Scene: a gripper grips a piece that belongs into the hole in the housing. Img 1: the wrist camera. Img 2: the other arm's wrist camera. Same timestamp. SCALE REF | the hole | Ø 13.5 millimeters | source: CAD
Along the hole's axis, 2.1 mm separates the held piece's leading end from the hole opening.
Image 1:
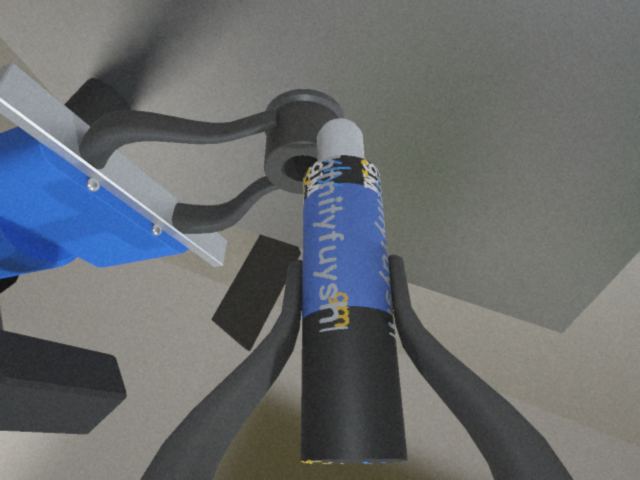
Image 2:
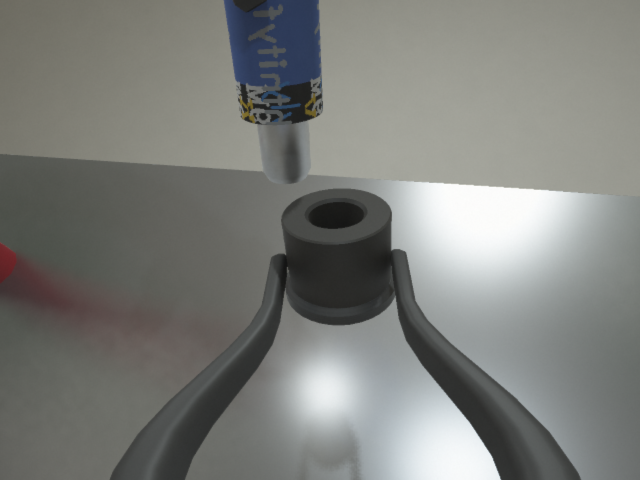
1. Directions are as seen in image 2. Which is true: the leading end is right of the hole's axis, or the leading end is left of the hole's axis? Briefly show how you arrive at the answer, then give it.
Leading end at (287,175), hole at (335,212)
Gap along the axis ≈ 2.1 mm
Pushed straight in, it lands at (288,182)
Its miss has a component of 43.9 px left
Scale that way ≈ 3.89 px/mm
Offset = 43.9 / 3.89 = 11.3 mm
Answer: Left

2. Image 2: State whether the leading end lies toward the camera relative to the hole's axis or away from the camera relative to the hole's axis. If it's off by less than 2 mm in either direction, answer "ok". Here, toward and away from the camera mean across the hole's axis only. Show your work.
Image 2: leading end at (287,175), hole at (335,212)
Image 1: leading end at (339,132), hole at (303,170)
Let g be the gap along the axis, d the offset away from image 2's camera, and s the offset to the right in image 2
s ≈ -11.3 mm
In image 2 it looks 10.9 mm out along the axis: 0.87 g + 0.49 d + 0.03 s = 10.9
In image 1 it looks 10.2 mm across the axis (right is positive): 0.84 d + 0.54 s = 10.2
Solving: g = 2.0 mm, d = 19.4 mm
Answer: Away

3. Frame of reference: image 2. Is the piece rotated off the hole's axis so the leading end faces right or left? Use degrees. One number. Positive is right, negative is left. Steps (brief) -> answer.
Leading end at (287,175)
30 mm back along its center line: (277,58)
If it were straight, that would be at (272,58)
The difference has a component of 4.4 px right
At about 4.25 px/mm, that's 4.4 / 4.25 = 1.0 mm
Its back end leans asin(1.0 / 30) = 2° that way, so its leading end points left
Answer: -2

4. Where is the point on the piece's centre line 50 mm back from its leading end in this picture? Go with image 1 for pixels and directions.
(346,291)

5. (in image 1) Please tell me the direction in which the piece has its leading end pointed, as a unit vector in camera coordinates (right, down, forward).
[-0.01, -0.87, 0.49]

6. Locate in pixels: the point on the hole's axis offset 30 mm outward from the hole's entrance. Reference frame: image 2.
(327,82)

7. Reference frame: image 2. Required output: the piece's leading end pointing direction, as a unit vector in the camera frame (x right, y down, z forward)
[0.04, 0.83, 0.55]

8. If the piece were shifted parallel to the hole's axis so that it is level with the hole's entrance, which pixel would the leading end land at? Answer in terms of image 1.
(339,126)

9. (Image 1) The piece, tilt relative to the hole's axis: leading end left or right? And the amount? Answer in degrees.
0 degrees
